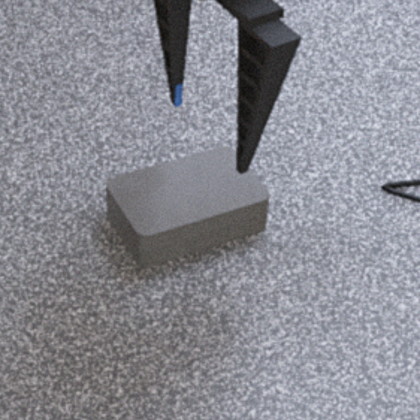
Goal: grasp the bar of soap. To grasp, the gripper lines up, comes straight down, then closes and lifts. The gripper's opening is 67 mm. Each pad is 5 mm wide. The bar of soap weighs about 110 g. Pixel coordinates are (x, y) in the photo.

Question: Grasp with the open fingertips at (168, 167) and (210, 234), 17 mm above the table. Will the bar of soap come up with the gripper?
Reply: Yes
